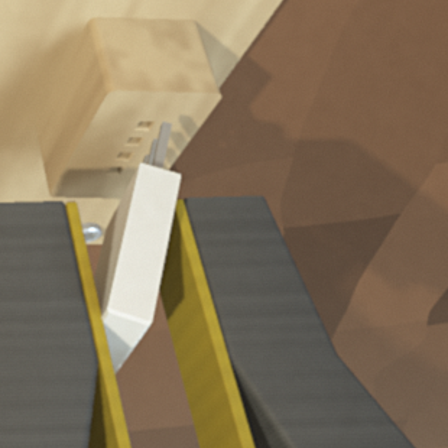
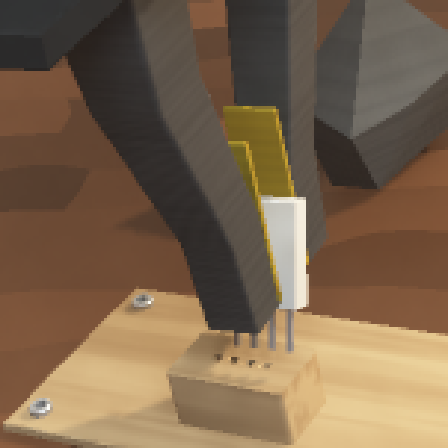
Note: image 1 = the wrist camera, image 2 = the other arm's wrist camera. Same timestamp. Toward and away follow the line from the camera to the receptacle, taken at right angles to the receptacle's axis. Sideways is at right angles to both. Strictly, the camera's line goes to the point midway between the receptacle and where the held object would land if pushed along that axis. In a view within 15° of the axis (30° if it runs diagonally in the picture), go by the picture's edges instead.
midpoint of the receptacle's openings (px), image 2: (241, 361)
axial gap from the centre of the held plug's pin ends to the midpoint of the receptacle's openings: 3.9 mm
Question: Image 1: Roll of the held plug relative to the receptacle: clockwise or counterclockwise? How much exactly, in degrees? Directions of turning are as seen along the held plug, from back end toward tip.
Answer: 5° counterclockwise
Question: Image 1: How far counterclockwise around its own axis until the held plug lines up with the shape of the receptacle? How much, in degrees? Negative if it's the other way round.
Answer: -5
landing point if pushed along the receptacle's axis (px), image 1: (145, 123)
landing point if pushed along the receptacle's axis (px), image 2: (267, 365)
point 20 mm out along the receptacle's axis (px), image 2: (219, 270)
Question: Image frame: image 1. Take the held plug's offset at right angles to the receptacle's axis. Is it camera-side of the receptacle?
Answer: Yes.
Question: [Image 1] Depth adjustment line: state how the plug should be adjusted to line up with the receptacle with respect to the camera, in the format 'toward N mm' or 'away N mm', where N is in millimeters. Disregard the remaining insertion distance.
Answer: away 5.0 mm
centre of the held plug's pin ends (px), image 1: (153, 149)
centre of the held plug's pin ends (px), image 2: (263, 348)
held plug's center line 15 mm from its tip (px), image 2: (262, 266)
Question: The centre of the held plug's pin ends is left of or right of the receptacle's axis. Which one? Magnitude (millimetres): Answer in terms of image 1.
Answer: 2.7 mm right
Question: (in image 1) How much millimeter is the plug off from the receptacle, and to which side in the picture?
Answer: 2.7 mm to the right
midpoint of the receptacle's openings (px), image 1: (129, 149)
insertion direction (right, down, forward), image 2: [0.17, 0.87, 0.46]
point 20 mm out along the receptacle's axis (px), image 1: (166, 289)
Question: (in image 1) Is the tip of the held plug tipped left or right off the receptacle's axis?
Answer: right
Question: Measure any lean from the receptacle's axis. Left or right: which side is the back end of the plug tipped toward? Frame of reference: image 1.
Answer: Left
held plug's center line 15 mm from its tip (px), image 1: (130, 251)
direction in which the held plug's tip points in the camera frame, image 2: [0.01, 0.99, 0.12]
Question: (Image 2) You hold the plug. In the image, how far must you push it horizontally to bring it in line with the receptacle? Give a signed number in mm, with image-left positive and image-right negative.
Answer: +4.6 mm
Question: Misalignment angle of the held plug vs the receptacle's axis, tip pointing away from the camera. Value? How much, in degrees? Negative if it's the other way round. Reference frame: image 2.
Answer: -19
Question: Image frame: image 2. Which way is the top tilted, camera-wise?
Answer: Away from the camera.
